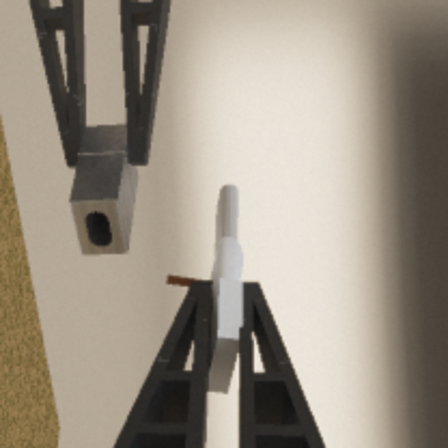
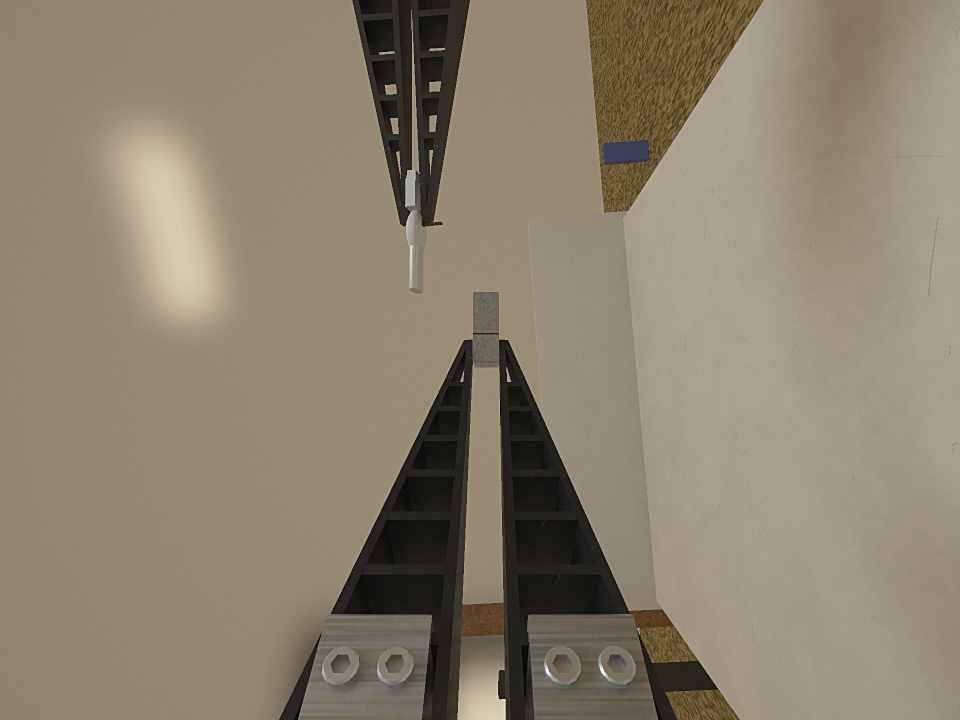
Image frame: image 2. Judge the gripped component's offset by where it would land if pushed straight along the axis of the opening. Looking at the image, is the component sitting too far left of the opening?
Yes

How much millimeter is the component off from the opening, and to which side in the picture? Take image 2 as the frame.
24.6 mm to the left

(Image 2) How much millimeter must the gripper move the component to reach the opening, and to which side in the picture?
24.6 mm to the right

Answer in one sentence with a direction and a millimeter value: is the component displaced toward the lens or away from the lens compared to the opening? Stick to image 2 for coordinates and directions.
It is displaced 3.8 mm toward the lens.
